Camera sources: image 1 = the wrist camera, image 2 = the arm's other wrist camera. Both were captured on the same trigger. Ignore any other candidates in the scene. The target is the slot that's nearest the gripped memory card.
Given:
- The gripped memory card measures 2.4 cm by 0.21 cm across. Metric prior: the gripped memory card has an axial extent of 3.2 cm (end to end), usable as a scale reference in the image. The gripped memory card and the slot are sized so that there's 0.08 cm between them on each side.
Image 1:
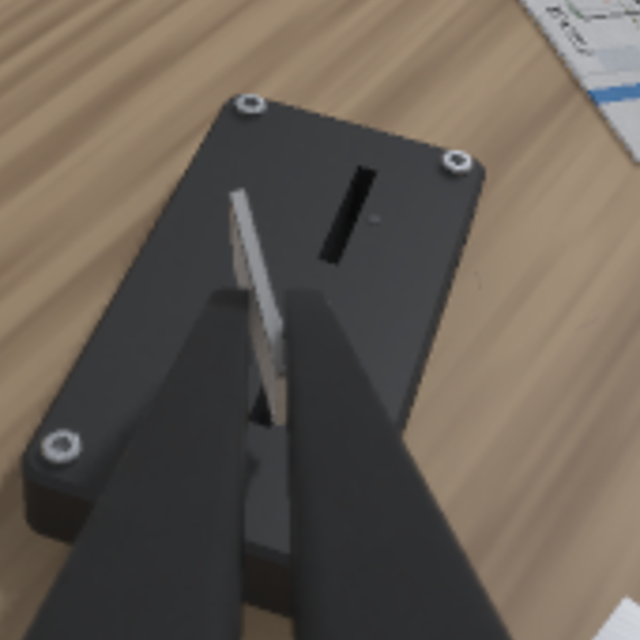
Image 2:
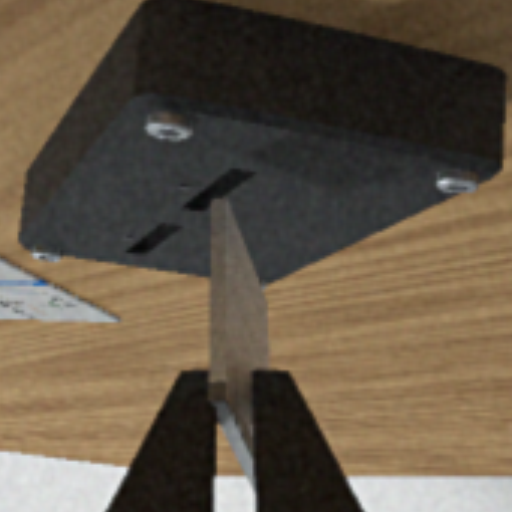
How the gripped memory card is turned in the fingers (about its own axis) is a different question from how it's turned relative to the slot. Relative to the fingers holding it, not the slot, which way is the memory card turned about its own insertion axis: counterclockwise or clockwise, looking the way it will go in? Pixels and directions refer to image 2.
Counterclockwise
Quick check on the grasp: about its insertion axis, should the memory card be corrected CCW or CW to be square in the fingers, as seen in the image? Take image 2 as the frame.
CW
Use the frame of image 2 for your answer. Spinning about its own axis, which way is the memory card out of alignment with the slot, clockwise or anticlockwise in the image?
It's out anticlockwise.
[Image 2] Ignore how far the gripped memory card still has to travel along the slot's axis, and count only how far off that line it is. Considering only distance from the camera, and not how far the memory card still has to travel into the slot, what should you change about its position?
Move it farther from the camera
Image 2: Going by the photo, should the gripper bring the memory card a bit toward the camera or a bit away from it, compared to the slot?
A bit away from the camera, 5.7 mm.
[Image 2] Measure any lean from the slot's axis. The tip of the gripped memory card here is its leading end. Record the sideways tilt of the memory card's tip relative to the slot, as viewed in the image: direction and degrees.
Left, 4°
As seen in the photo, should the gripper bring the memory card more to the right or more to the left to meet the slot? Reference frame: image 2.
It should bring it more to the left.
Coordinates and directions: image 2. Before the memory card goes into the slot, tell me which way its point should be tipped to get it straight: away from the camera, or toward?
Toward
